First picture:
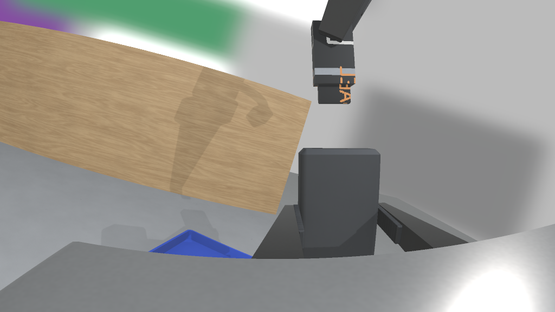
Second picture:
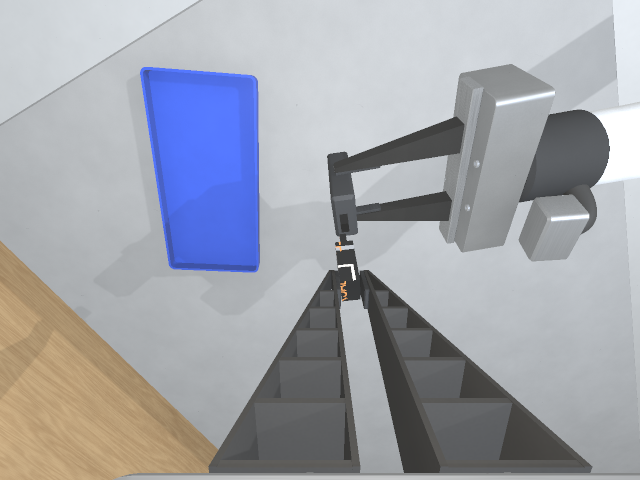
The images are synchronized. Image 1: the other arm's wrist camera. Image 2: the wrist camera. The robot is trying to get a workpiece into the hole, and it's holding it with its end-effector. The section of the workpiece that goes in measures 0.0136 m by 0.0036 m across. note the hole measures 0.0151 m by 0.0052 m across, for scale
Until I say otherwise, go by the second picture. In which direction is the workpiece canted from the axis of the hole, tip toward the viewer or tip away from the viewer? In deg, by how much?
toward, 1 deg

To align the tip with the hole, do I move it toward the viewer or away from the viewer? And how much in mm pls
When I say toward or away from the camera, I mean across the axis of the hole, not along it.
away, 2 mm

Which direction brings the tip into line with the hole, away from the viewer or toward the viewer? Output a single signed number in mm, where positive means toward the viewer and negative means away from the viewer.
-2

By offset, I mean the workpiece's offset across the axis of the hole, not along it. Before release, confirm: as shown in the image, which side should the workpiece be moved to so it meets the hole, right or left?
Right

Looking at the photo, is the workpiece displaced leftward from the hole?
Yes
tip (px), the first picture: (334, 103)
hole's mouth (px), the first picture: (329, 148)
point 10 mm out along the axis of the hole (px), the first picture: (329, 124)
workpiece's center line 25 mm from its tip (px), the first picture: (332, 47)
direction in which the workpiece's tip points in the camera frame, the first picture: [0.02, 1.00, 0.10]
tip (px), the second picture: (343, 241)
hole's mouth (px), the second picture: (344, 223)
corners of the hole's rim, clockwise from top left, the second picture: (339, 214), (347, 213), (349, 231), (341, 232)
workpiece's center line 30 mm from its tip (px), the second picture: (349, 282)
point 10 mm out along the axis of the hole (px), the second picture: (345, 234)
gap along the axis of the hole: 19 mm
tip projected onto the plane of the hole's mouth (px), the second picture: (340, 220)
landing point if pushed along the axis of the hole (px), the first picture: (334, 148)
